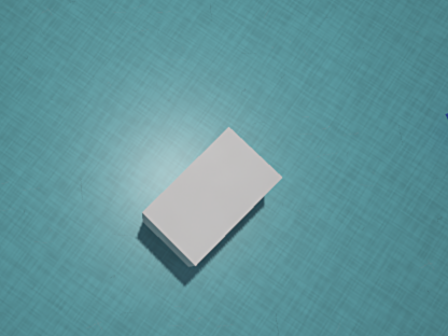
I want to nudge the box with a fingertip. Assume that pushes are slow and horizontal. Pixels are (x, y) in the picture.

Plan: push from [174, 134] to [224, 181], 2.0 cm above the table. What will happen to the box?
It slides, and turns clockwise by about 35° (seen from above).
